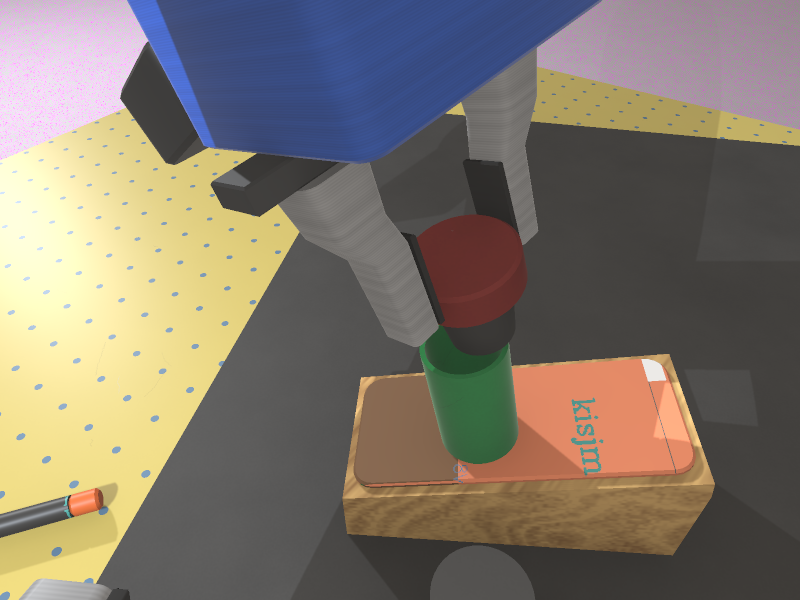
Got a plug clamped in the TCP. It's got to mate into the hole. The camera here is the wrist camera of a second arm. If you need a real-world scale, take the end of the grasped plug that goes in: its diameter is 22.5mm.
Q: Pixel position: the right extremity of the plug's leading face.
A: (514, 321)
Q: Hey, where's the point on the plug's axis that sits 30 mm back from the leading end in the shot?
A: (460, 256)
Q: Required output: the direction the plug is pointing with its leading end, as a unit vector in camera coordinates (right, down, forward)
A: [0.28, 0.65, 0.71]
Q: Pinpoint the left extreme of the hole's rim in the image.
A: (424, 350)
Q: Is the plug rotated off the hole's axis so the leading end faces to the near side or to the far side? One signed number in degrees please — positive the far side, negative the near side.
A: 6
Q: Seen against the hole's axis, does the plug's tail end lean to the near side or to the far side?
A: near side
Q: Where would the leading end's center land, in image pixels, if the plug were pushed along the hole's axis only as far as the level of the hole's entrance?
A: (482, 332)
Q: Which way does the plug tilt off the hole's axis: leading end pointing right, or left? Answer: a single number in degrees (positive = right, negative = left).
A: 5
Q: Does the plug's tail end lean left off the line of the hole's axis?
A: yes
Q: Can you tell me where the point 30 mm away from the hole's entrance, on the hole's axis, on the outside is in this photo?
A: (448, 264)
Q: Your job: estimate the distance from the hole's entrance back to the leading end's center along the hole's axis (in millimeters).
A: 1.4 mm
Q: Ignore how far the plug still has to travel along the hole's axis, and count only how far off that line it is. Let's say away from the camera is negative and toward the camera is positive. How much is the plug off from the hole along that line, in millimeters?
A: -3.7 mm
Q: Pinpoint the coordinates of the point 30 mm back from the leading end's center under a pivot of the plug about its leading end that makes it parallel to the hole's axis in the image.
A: (469, 247)
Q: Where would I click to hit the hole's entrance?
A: (463, 344)
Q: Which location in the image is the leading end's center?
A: (482, 328)
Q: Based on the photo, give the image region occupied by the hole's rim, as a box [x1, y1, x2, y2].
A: [424, 316, 503, 374]
